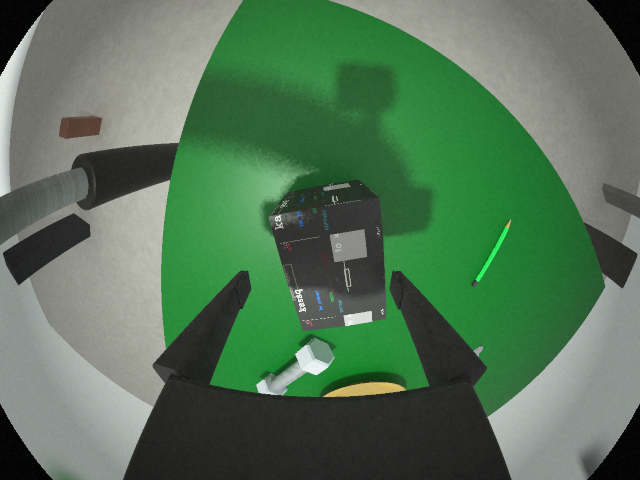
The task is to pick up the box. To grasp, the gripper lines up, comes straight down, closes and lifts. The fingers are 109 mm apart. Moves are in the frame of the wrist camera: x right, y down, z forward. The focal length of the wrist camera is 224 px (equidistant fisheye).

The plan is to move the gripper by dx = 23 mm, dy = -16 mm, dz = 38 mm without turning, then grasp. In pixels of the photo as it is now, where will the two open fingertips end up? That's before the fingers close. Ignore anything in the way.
[285, 256] and [401, 255]

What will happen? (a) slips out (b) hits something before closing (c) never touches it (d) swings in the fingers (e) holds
e

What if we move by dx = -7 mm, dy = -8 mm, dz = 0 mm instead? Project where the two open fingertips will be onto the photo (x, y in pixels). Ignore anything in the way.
[241, 269] and [382, 270]

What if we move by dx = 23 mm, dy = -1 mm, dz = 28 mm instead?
[284, 274] and [404, 273]

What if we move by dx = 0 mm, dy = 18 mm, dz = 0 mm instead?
[251, 302] and [389, 302]

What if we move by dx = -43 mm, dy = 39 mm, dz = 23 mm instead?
[217, 313] and [333, 319]

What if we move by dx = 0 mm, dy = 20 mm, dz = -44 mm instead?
[230, 323] and [410, 324]

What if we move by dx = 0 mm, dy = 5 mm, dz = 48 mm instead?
[264, 276] and [375, 276]

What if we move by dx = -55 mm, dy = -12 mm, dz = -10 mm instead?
[183, 263] and [319, 267]

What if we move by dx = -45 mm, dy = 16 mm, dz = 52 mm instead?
[225, 284] and [329, 287]
